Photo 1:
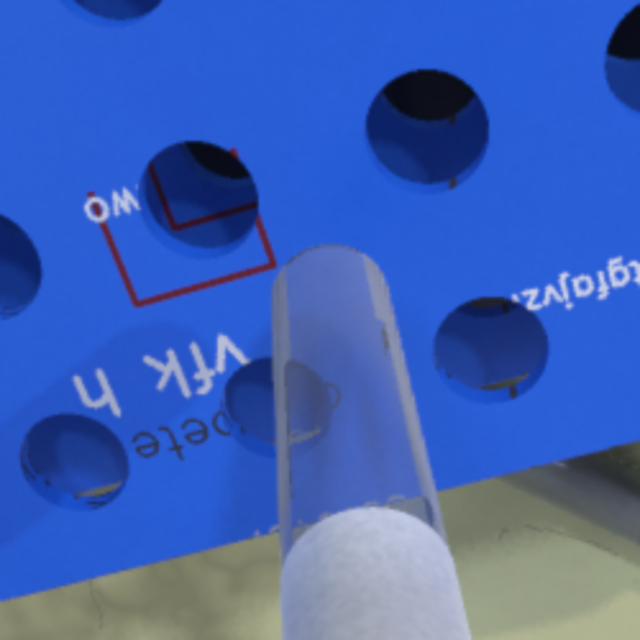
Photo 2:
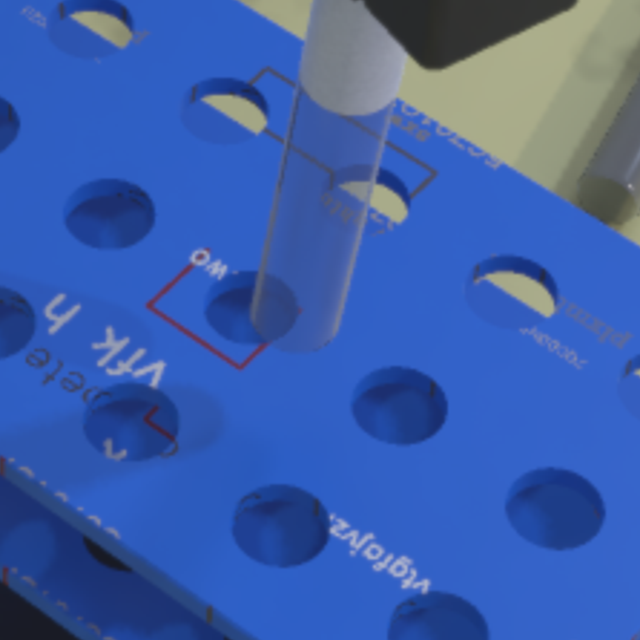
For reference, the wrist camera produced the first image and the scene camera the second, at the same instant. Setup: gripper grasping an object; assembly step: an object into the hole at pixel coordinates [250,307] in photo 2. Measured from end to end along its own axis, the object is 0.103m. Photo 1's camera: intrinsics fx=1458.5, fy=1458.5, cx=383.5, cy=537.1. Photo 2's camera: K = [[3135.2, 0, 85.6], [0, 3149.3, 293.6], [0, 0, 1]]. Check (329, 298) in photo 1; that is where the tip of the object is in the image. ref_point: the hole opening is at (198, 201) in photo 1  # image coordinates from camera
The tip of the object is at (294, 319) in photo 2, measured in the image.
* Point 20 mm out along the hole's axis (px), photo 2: (257, 210)
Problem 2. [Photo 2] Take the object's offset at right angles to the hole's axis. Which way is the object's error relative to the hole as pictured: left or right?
Right
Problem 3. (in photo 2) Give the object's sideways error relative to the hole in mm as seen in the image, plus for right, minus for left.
+5.7 mm
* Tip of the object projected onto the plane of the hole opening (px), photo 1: (340, 241)
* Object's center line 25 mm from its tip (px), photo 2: (319, 206)
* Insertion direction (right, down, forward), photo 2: [0.00, 0.62, 0.78]
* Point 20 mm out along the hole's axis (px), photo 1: (166, 268)
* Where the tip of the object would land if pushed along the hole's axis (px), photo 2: (287, 396)
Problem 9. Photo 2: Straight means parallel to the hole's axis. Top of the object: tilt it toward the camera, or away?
Away
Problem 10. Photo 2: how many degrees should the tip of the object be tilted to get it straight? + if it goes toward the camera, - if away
+5°
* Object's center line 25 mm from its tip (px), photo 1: (345, 410)
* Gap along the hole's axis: 0.0163 m
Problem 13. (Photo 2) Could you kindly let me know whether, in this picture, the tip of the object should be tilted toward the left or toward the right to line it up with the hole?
The tip should be tilted toward the right.
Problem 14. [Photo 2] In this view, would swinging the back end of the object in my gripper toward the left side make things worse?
No
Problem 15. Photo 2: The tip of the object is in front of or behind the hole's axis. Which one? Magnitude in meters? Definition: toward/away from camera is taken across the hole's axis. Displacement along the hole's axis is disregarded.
0.0142 m in front
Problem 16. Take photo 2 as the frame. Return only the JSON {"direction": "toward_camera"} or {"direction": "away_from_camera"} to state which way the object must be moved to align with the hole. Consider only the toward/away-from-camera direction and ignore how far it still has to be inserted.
{"direction": "away_from_camera"}
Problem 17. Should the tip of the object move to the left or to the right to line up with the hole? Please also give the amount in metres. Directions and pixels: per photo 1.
0.0153 m left
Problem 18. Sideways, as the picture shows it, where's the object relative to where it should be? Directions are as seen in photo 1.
Too far right
